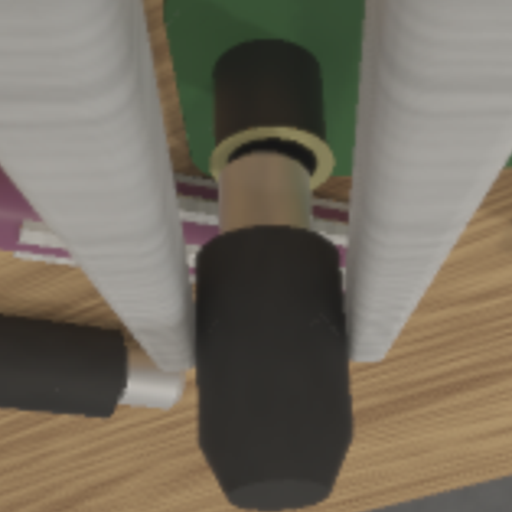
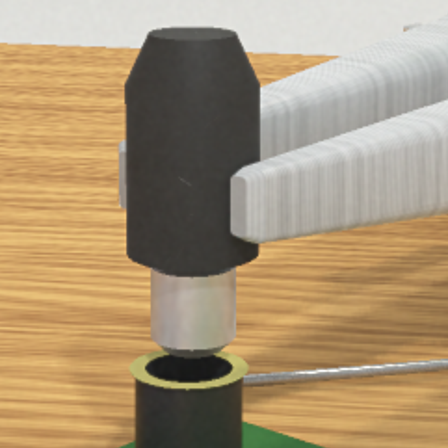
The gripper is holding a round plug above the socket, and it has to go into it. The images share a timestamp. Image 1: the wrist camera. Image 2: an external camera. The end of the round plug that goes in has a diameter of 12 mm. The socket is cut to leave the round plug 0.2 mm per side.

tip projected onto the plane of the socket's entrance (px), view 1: x=262, y=155
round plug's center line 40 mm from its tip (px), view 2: x=192, y=68
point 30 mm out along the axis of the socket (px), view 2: x=190, y=158
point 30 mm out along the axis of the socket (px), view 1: x=282, y=367
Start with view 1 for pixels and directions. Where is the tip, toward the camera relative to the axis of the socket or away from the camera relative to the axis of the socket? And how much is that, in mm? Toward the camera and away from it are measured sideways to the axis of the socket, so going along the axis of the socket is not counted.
toward, 2.1 mm
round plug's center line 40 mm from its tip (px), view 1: x=277, y=456
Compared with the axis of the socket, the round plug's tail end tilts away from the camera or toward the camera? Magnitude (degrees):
away, 1°
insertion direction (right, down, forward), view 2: [-0.02, 0.98, 0.21]
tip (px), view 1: x=263, y=169
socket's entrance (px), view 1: x=272, y=164
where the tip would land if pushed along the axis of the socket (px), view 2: x=193, y=362
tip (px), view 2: x=193, y=347
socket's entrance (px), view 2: x=189, y=367
